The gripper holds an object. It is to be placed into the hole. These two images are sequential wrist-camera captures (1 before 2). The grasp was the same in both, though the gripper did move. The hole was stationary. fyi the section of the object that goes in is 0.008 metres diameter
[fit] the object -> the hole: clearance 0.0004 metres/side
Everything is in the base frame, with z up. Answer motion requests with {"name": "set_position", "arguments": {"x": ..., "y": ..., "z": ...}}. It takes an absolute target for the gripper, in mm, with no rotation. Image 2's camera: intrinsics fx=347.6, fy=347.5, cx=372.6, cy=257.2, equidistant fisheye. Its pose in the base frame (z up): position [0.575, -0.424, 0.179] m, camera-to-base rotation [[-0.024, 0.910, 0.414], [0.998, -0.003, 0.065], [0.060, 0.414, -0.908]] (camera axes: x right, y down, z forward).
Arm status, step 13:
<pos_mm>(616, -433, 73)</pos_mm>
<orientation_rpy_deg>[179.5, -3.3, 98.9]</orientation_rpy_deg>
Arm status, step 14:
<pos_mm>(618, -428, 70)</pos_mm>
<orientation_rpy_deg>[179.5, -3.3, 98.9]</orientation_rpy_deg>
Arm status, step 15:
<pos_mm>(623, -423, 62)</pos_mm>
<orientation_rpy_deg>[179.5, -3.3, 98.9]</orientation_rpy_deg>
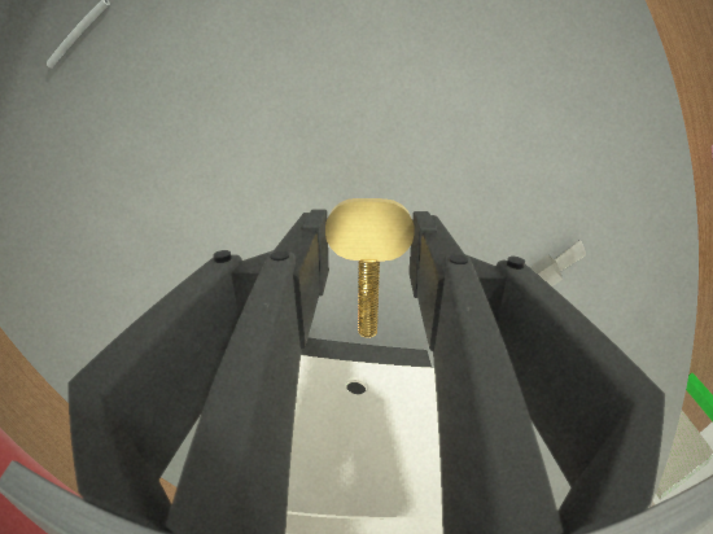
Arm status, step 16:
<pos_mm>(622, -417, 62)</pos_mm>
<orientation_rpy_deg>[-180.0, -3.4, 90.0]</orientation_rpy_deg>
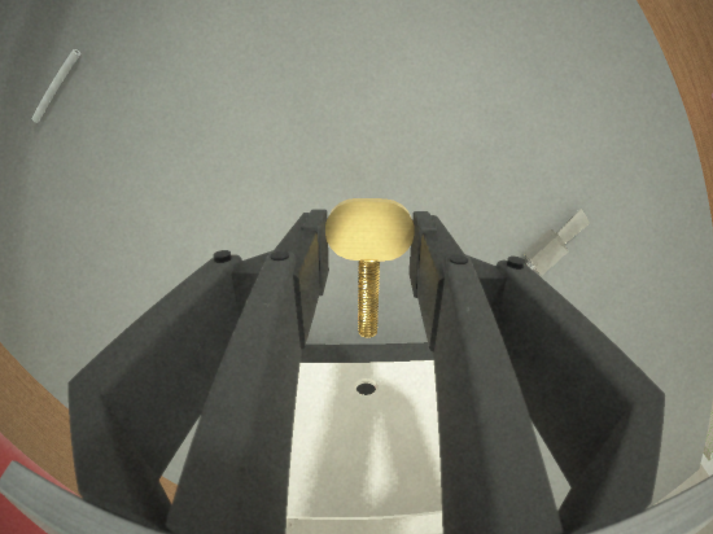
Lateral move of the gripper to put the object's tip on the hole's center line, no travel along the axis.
{"name": "set_position", "arguments": {"x": 622, "y": -418, "z": 67}}

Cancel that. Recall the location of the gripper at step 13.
(616, -433, 73)

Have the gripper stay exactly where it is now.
{"name": "set_position", "arguments": {"x": 622, "y": -417, "z": 62}}
